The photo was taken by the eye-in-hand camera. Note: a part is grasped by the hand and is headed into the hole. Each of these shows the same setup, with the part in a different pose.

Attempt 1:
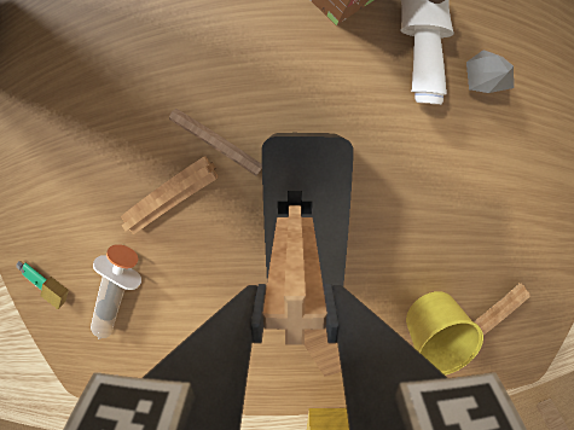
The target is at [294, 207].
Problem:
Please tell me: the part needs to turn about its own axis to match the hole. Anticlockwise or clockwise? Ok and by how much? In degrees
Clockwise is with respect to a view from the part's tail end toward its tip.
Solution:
0.0°

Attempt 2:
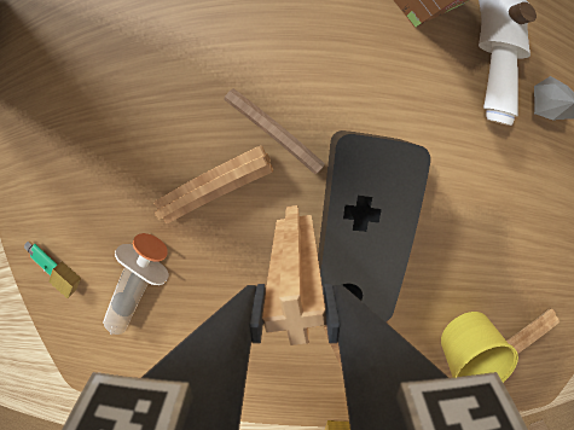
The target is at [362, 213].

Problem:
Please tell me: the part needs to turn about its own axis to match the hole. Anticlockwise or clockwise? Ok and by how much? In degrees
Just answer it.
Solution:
13.7° clockwise

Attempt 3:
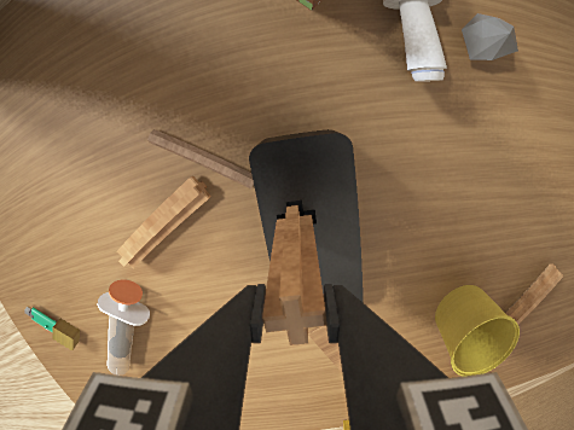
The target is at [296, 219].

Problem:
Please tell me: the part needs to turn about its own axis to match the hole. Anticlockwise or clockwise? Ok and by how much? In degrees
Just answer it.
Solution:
0.0°

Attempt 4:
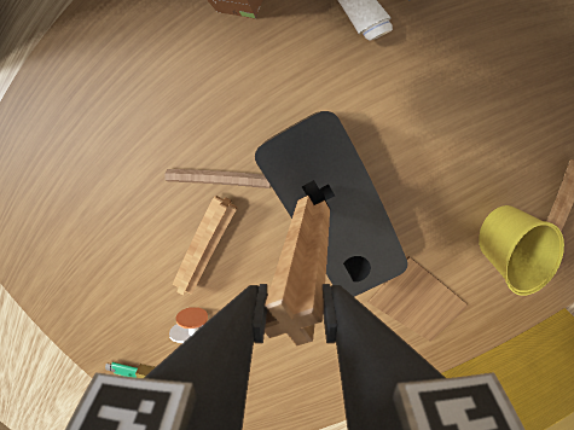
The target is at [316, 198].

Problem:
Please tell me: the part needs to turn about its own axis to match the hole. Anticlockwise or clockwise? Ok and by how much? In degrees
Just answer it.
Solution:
1.0° anticlockwise

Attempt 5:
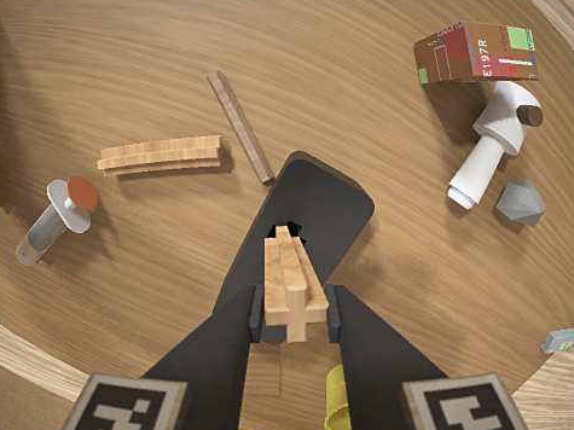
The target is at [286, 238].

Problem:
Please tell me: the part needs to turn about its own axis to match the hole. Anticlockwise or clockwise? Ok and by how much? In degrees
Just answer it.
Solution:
29.4° clockwise

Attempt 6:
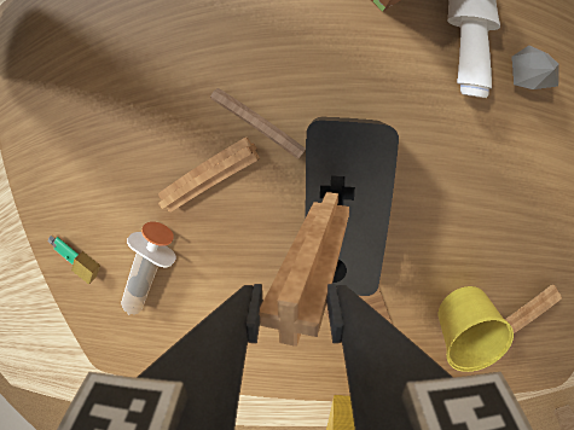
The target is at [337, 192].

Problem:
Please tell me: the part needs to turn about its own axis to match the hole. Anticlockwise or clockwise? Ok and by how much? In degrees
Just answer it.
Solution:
1.3° anticlockwise

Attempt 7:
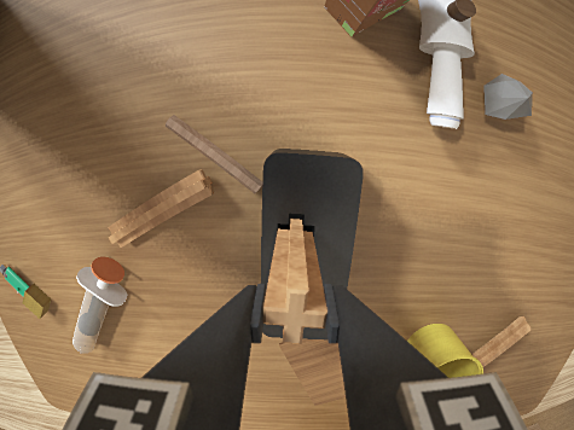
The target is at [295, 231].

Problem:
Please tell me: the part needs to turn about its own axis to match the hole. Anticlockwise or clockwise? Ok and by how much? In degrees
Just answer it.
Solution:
2.1° anticlockwise

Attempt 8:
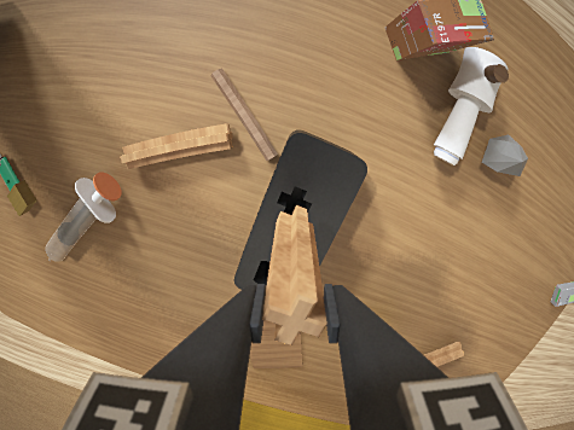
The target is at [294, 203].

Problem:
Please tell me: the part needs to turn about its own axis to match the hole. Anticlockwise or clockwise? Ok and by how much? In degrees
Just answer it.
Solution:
0.0°
